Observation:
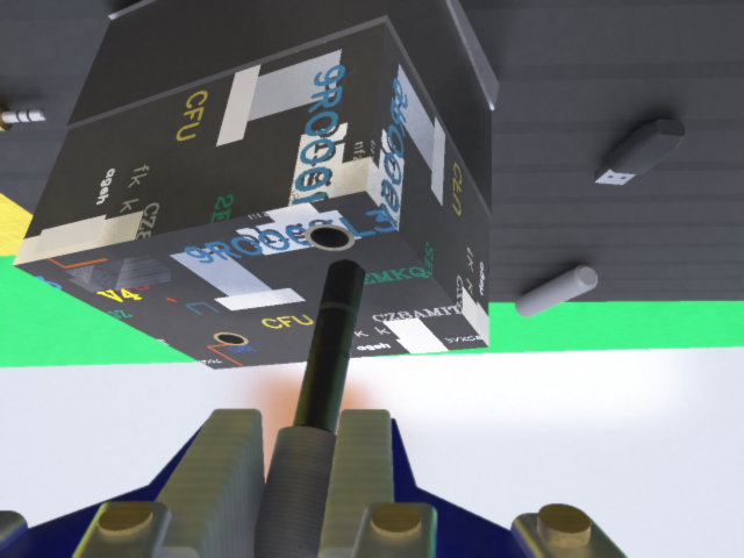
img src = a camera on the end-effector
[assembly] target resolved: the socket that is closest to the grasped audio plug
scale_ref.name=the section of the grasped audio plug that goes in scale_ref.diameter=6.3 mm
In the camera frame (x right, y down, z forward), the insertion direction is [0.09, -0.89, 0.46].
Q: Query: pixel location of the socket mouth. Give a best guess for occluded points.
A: [329, 237]
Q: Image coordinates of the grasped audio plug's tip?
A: [347, 267]
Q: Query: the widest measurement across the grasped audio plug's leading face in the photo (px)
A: 26 px
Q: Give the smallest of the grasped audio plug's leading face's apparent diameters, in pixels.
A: 15 px
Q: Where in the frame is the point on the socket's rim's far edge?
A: [328, 247]
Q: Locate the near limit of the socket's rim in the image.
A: [330, 227]
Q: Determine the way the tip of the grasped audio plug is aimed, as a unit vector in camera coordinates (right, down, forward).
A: [0.15, -0.82, 0.55]
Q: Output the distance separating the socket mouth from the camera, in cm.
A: 10.1 cm
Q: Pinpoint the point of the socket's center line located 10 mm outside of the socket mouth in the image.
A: [322, 291]
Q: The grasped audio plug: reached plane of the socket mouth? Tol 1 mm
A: No
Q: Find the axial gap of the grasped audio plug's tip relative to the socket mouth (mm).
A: 3.6 mm
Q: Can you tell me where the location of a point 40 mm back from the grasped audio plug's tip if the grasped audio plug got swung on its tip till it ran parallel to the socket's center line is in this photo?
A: [316, 519]
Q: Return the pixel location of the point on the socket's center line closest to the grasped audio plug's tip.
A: [327, 256]
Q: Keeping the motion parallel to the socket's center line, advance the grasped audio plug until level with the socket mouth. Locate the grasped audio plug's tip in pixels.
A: [350, 248]
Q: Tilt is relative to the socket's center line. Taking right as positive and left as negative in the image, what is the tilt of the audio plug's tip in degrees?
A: 4°
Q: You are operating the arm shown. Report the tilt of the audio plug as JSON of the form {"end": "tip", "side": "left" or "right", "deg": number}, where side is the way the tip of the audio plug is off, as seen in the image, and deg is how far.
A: {"end": "tip", "side": "right", "deg": 4}
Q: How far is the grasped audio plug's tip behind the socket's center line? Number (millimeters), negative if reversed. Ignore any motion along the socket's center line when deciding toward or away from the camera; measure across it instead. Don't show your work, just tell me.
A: 2.7
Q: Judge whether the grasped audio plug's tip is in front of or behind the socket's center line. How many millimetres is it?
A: Behind, 2.7 mm
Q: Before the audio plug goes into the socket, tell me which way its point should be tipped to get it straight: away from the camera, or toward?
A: Toward
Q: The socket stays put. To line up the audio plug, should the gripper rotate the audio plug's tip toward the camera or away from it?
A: Rotate the tip 6° toward the camera.
